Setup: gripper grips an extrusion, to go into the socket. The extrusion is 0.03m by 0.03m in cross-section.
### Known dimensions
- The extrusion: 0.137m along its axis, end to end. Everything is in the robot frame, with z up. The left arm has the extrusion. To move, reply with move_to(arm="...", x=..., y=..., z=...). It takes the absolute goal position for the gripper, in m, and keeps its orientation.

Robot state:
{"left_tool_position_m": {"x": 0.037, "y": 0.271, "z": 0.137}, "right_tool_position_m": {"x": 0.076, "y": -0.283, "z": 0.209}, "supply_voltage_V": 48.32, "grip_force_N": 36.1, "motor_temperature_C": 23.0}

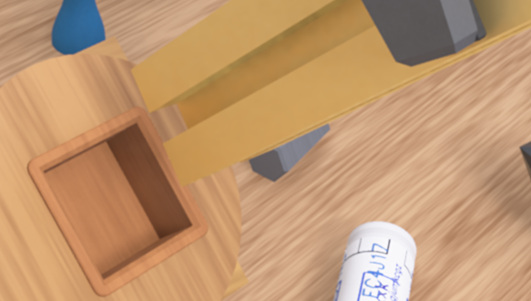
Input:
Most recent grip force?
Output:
36.1 N
